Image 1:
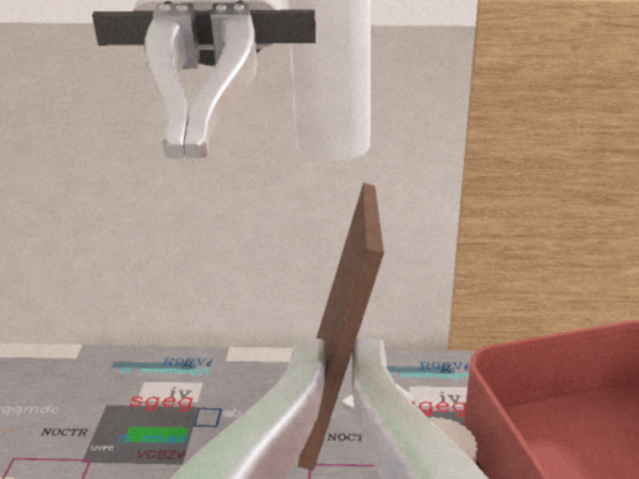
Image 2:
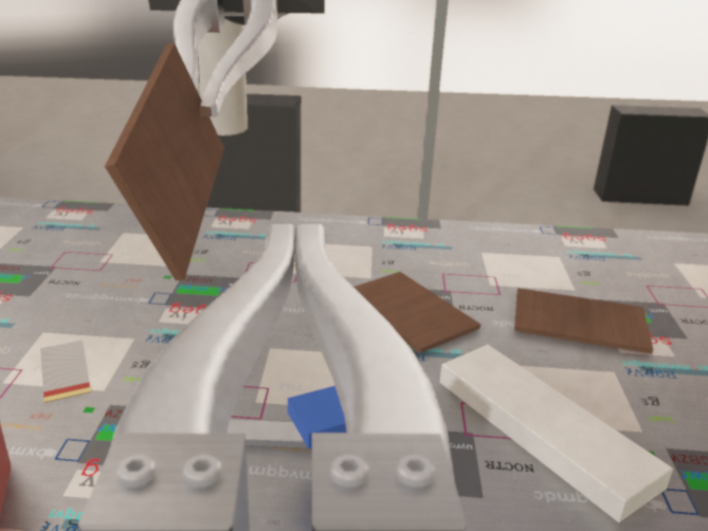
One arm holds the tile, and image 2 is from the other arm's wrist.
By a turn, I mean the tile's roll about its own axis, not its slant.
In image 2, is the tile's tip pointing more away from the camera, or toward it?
toward
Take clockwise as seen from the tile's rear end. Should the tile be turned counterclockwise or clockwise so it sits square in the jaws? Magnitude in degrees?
17° counterclockwise
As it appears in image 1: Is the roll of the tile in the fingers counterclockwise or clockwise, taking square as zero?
clockwise
